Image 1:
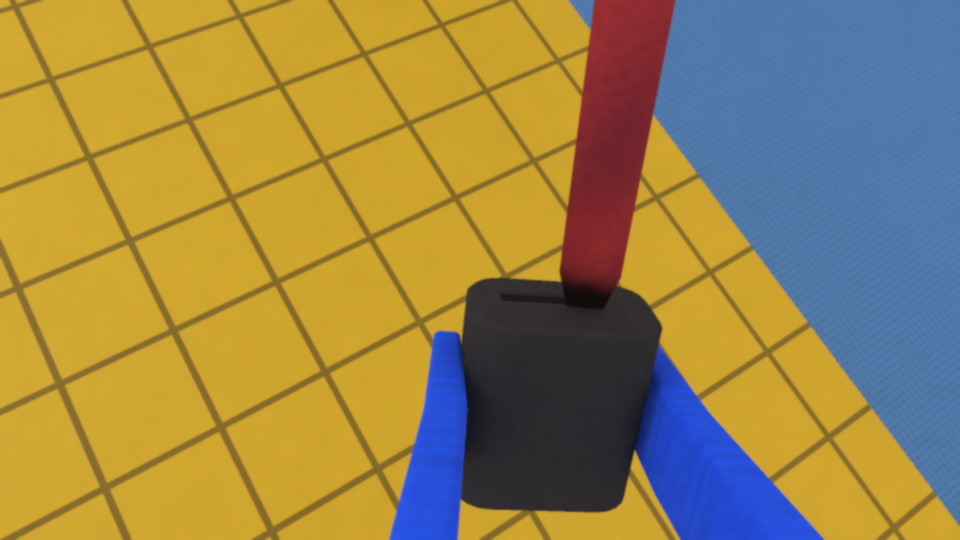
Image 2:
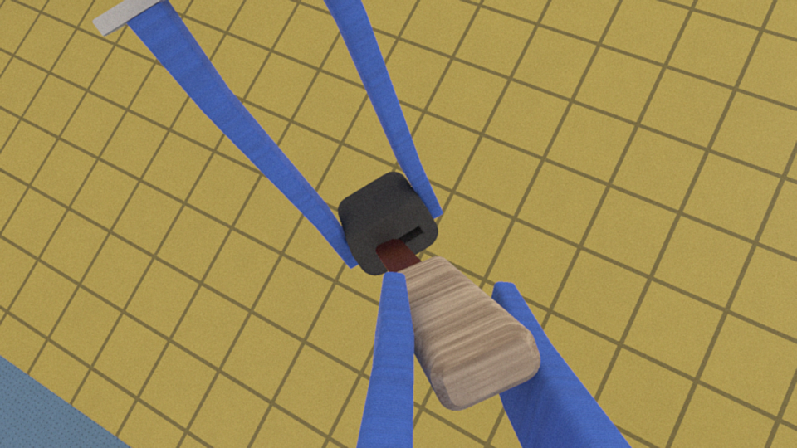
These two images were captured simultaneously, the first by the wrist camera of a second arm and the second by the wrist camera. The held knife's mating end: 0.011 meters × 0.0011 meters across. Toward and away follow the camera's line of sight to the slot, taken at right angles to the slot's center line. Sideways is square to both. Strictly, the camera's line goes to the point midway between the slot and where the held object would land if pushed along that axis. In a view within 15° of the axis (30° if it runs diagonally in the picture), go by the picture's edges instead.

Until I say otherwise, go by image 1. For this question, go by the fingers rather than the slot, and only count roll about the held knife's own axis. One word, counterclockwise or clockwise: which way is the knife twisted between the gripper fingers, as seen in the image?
counterclockwise
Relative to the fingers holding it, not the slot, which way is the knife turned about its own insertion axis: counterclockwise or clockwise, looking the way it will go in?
Counterclockwise
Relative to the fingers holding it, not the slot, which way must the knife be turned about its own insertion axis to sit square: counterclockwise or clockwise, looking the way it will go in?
Clockwise
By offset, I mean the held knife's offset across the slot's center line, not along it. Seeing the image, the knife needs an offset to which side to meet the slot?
The left
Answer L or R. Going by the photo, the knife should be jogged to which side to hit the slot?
L
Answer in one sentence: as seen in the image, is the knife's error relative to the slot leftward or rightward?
Its error is rightward.
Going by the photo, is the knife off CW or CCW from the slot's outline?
It's off 10° CW.
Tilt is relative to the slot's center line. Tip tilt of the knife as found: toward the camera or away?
As found, the tip is tilted 15° away from the camera.
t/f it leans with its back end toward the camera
true
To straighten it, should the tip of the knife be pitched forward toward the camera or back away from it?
The tip should be pitched forward toward the camera.
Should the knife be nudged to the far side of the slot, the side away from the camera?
Yes
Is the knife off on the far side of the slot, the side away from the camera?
No
